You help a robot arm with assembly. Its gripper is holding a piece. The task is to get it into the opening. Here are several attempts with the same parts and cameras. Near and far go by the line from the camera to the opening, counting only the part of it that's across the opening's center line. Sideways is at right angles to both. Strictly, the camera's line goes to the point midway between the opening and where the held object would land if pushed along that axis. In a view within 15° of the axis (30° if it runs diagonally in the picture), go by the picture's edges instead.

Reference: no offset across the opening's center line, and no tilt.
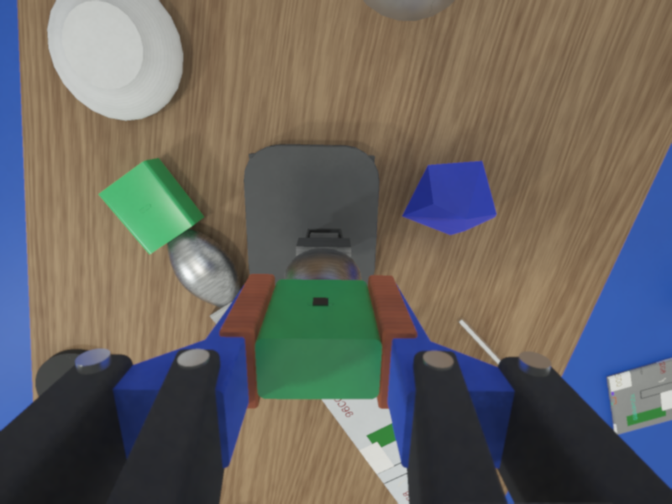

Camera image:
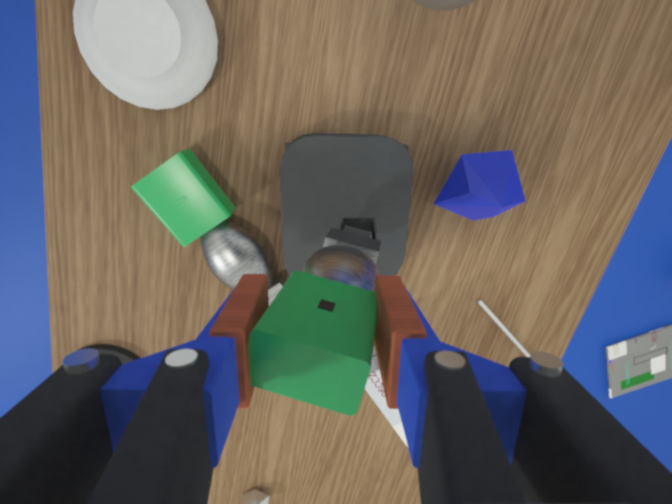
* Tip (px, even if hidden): (356, 237)
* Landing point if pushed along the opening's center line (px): (354, 233)

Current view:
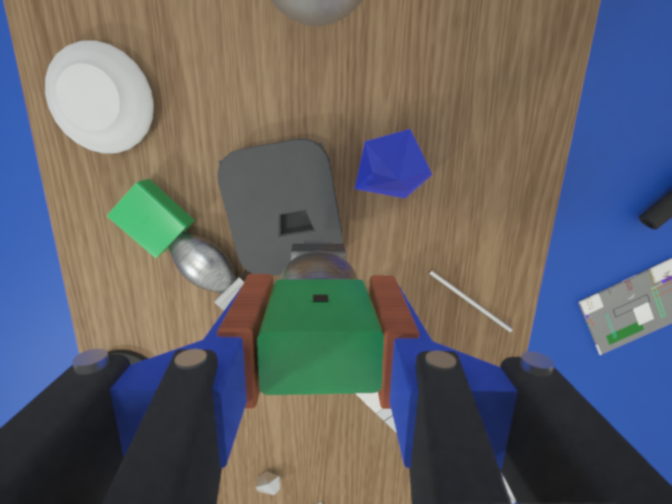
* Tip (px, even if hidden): (318, 248)
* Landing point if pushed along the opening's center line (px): (320, 230)
